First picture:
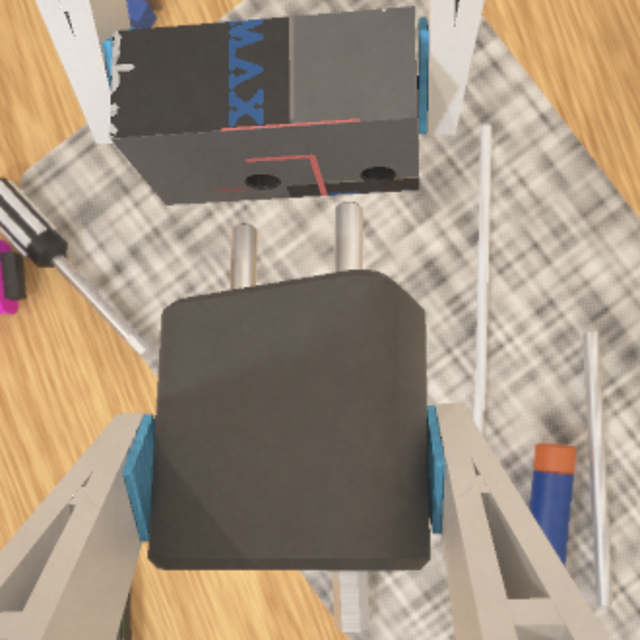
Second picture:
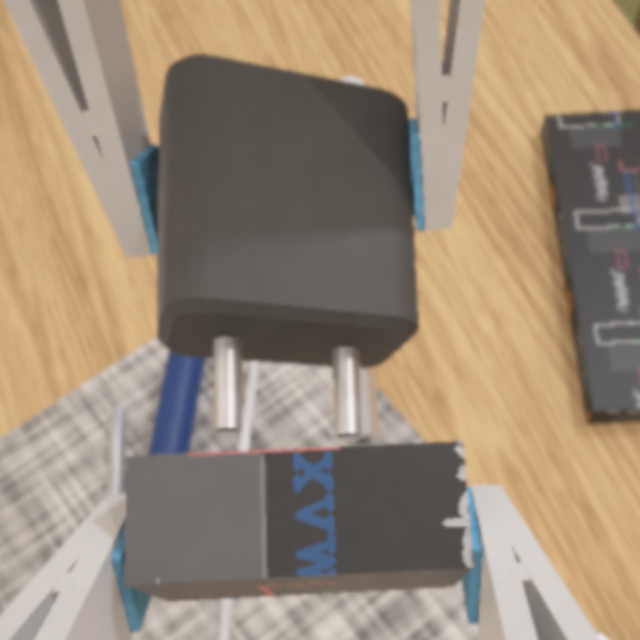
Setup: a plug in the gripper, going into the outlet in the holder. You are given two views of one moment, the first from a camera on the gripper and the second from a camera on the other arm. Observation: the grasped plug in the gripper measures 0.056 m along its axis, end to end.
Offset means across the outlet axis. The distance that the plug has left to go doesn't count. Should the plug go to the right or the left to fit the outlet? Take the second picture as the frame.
It should go to the left.

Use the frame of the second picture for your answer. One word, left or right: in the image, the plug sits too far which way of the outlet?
right

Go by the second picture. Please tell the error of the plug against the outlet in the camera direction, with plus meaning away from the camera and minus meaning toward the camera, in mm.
-1.0 mm

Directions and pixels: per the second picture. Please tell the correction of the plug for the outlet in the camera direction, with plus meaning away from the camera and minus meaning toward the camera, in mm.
+1.0 mm

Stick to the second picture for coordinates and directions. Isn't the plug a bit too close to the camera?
Yes

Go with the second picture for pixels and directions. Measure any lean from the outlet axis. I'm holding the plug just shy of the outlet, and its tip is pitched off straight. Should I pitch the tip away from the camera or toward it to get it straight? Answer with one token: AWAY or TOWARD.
TOWARD

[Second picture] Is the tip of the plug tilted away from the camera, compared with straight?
Yes

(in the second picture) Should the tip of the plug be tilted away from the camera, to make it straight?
No
